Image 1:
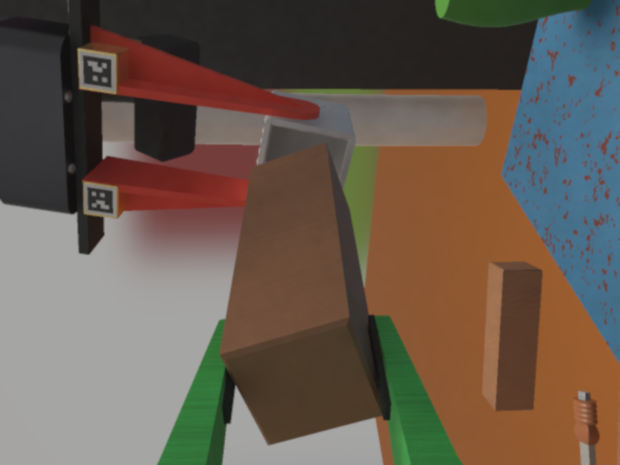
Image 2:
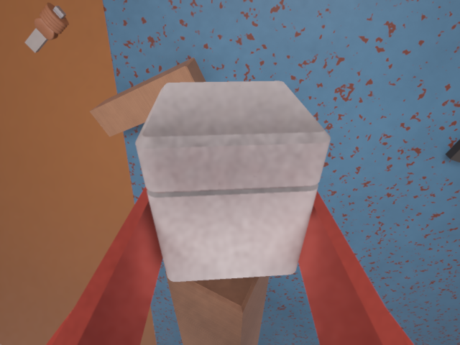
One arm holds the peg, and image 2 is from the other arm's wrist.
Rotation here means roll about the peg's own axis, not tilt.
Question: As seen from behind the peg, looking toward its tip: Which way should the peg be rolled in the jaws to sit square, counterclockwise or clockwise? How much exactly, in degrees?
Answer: 18° clockwise
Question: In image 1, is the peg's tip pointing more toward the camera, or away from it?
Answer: Away
